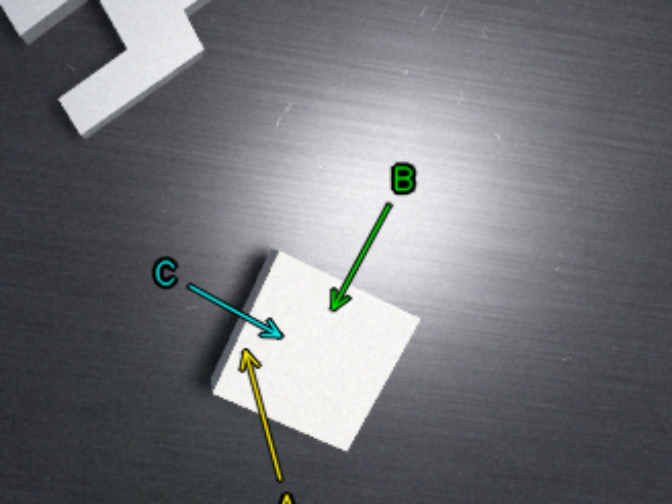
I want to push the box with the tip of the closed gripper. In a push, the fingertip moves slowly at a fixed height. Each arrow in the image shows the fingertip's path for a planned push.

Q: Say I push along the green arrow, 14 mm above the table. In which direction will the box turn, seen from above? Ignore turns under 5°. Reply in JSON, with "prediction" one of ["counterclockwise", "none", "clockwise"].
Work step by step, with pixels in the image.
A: The push goes from (389, 205) to (333, 308).
In the image, it goes mostly down.
The center of mass is at (309, 350).
The push's line passes through the center of mass.
Pushing down, through the center of mass, slides it with almost no turn.
Answer: {"prediction": "none"}
